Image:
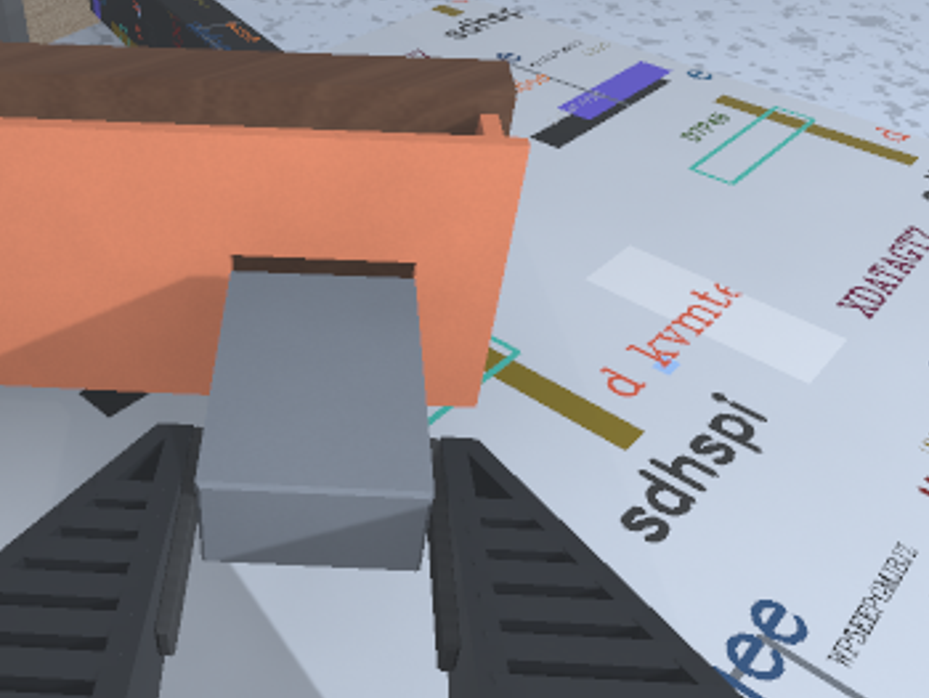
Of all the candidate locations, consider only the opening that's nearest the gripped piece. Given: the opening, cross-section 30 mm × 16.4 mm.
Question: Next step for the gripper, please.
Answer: It's lined up and straight, so slide it straight in.

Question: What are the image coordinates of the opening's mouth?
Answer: (320, 300)

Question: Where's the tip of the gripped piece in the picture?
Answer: (321, 312)

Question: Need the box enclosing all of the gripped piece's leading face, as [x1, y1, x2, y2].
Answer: [234, 272, 410, 349]

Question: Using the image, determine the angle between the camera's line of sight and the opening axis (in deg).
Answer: 36°

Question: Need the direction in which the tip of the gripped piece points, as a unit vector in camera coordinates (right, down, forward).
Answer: [0.05, -0.68, 0.73]

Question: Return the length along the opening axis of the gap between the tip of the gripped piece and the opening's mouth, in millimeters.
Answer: 3 mm

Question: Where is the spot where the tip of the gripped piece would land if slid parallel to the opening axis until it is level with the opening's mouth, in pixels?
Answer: (321, 301)

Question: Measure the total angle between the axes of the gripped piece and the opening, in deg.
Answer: 0°
